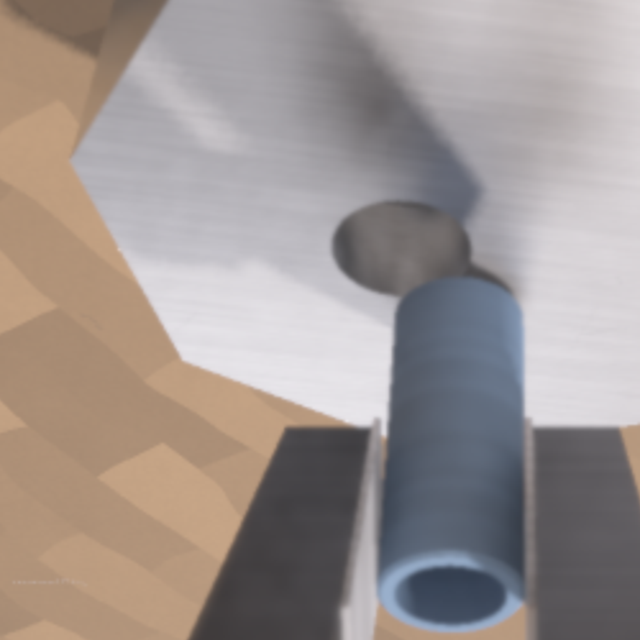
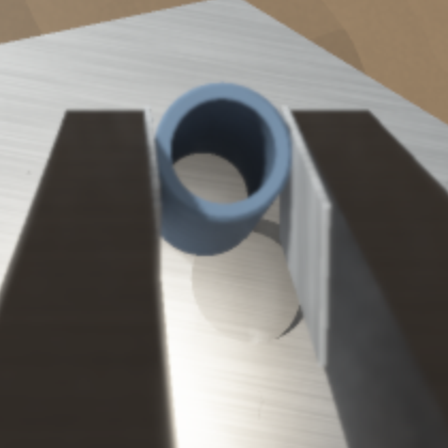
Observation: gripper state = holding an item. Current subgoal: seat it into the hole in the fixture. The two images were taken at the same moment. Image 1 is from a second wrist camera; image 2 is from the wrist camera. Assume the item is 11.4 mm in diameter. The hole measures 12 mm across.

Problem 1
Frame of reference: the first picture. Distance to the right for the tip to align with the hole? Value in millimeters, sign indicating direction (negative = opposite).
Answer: -5.2

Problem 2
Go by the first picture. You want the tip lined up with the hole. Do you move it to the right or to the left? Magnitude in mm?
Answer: 5.2 mm left

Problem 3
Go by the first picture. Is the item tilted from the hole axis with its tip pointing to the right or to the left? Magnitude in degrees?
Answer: 0.0°

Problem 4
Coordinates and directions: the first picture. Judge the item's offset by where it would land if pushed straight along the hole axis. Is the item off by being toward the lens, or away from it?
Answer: Away from the lens, 7.5 mm.

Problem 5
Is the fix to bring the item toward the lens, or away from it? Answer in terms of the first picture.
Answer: Toward the lens, 7.5 mm.

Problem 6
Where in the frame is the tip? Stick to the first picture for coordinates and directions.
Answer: (459, 320)

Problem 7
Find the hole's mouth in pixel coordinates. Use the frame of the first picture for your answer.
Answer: (401, 250)

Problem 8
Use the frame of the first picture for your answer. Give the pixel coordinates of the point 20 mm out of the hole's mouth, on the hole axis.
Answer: (389, 441)

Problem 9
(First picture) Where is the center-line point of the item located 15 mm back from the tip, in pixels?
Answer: (454, 460)

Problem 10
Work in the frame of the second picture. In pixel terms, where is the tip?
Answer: (203, 197)

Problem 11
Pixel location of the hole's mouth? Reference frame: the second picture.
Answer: (252, 279)

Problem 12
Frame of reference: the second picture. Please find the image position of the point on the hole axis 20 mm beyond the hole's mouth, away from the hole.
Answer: (273, 258)

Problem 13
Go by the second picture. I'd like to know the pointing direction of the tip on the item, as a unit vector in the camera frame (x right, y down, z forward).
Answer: [0.00, 0.31, 0.95]

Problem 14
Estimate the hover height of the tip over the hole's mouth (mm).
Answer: 1.2

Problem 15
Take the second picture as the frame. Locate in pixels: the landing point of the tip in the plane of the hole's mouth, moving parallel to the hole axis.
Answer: (202, 198)

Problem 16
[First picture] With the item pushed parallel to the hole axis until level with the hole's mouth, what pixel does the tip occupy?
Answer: (459, 310)
